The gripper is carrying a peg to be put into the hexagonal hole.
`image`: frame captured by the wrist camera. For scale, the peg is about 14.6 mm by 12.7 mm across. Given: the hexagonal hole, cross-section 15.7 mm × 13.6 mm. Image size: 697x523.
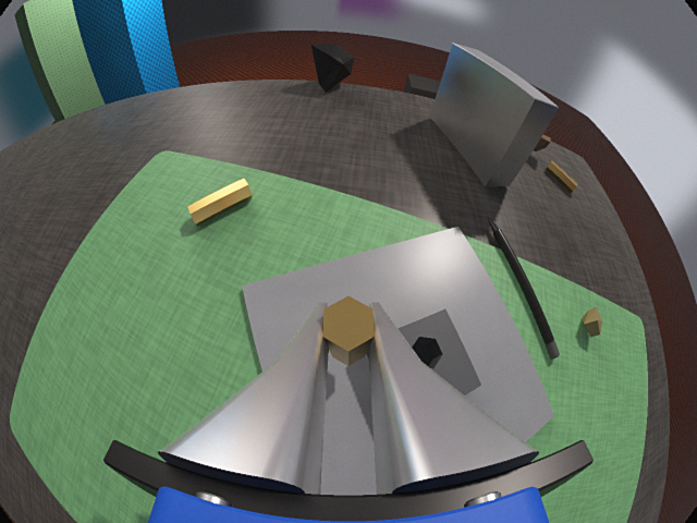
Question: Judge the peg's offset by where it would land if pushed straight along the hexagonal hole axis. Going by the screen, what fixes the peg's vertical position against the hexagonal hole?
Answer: Bring it lower

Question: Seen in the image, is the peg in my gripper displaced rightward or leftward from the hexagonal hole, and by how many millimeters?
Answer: Leftward, 33.8 mm

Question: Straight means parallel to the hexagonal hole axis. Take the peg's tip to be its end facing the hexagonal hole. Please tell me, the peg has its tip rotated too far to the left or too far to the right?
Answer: Too far to the right.

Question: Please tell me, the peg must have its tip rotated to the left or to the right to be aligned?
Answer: To the left.

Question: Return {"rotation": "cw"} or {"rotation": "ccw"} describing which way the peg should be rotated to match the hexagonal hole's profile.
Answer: {"rotation": "ccw"}

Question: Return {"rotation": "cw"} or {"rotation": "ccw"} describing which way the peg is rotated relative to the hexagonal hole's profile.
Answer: {"rotation": "cw"}

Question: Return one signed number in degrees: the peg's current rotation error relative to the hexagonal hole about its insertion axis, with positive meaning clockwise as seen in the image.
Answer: 20

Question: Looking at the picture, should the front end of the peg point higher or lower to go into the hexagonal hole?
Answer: lower

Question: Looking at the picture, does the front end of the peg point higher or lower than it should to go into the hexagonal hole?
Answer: higher
